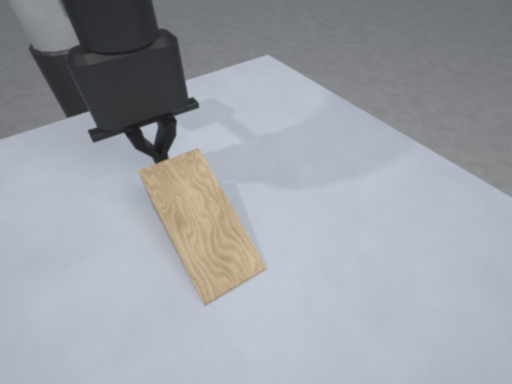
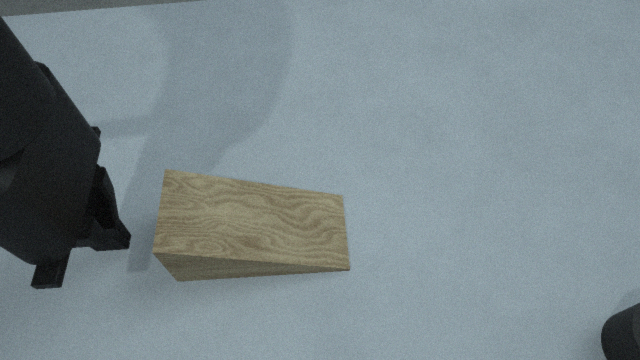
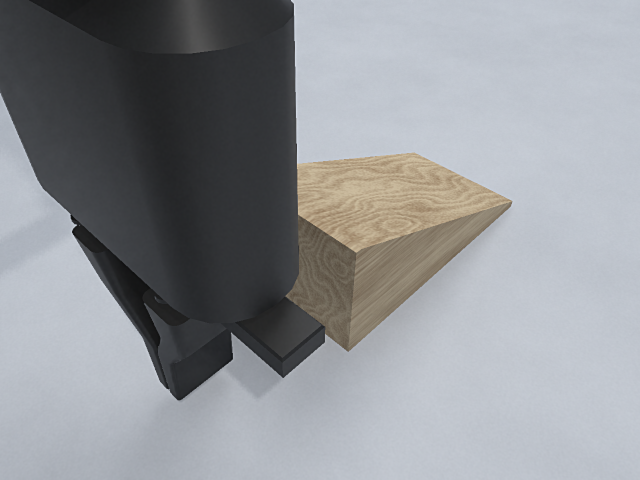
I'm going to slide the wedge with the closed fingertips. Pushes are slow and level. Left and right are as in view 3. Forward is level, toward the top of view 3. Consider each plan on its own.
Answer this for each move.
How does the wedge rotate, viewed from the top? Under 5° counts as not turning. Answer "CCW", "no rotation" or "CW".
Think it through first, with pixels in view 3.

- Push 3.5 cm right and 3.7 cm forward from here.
Center of mass: (365, 225)
Path: (197, 369) to (314, 279)
The line of the push goes through the center of mass.
That leaves almost no lever to turn it.
Answer: no rotation

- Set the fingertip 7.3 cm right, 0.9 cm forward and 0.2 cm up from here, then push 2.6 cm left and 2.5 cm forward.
Center of mass: (365, 225)
Path: (435, 342) to (349, 282)
Looking along the push, its line passes 2.0 cm left of the center of mass.
Pushing on the left turns it clockwise.
Answer: CW

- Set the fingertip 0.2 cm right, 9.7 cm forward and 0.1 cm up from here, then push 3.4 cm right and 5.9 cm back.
Center of mass: (365, 225)
Path: (240, 174) to (318, 274)
Looking along the push, its line passes 2.4 cm right of the center of mass.
Pushing on the right turns it counterclockwise.
Answer: CCW

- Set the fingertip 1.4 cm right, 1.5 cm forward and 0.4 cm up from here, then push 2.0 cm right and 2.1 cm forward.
Center of mass: (365, 225)
Path: (248, 321) to (312, 273)
The line of the push goes through the center of mass.
That leaves almost no lever to turn it.
Answer: no rotation

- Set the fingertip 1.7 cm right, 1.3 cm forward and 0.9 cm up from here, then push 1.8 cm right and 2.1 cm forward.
Center of mass: (365, 225)
Path: (256, 315) to (314, 267)
The line of the push goes through the center of mass.
That leaves almost no lever to turn it.
Answer: no rotation

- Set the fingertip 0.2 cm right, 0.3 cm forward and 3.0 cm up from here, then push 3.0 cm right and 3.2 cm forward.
Center of mass: (365, 225)
Path: (191, 295) to (307, 219)
The line of the push goes through the center of mass.
That leaves almost no lever to turn it.
Answer: no rotation
